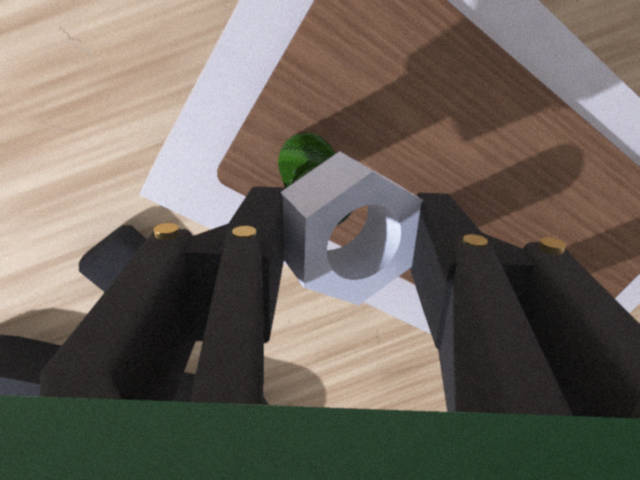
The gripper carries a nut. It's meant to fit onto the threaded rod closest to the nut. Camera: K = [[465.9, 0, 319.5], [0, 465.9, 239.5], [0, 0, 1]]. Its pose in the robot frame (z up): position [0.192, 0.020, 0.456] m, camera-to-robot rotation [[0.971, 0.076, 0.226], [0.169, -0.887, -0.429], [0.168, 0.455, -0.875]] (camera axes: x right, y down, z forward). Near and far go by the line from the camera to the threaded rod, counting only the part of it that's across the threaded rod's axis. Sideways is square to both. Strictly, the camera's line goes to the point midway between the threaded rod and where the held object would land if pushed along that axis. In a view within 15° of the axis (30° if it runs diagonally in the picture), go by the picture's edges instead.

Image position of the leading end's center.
[335, 216]
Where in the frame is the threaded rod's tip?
[324, 199]
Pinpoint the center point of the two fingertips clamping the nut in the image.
[348, 226]
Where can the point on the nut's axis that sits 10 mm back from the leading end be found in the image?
[351, 231]
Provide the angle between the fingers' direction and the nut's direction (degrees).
25
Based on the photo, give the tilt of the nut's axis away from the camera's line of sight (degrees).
36
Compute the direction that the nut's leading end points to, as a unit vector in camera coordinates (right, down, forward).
[-0.41, -0.43, 0.80]
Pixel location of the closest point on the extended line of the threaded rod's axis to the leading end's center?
[326, 205]
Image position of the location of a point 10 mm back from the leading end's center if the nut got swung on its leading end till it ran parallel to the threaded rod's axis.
[342, 232]
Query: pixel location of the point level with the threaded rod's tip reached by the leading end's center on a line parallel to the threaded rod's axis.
[332, 210]
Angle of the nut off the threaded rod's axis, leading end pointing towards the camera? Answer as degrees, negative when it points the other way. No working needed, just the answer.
7
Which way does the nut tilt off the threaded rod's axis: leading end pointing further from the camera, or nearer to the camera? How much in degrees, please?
7° nearer
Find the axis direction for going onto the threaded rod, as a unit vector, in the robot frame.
[0.00, 0.00, -1.00]
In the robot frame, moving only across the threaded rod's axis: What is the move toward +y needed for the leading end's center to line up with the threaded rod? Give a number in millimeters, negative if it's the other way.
3.0
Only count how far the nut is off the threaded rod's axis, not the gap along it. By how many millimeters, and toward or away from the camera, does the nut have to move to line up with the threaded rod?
4.1 mm toward the camera.
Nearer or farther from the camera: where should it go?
nearer
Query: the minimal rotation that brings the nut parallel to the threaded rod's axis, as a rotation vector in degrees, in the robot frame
[2, -14, 0]
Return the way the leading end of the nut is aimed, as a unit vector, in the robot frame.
[-0.25, -0.03, -0.97]
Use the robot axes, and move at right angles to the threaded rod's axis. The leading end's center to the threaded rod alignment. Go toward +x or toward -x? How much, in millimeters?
3.0 mm -x
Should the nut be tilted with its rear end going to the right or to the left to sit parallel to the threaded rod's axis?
left
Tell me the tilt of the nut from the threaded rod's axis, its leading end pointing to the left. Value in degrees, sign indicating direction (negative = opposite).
13
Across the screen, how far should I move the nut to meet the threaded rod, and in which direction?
0.8 mm to the left
